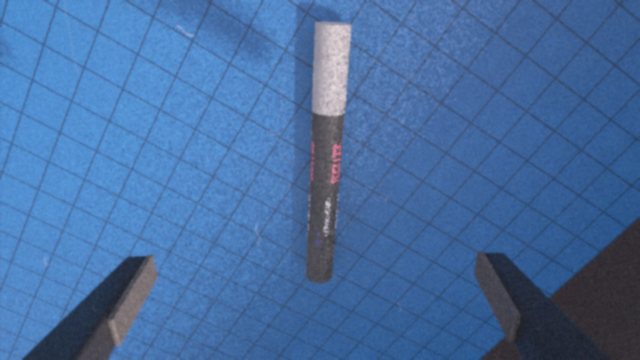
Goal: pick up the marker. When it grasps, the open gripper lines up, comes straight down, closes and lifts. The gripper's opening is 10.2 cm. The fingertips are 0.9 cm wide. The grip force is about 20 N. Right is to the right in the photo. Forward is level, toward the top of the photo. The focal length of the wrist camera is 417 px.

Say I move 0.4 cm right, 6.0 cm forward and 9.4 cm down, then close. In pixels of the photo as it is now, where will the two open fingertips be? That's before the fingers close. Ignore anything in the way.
(215, 33) and (436, 30)

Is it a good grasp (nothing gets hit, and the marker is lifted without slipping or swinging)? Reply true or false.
true
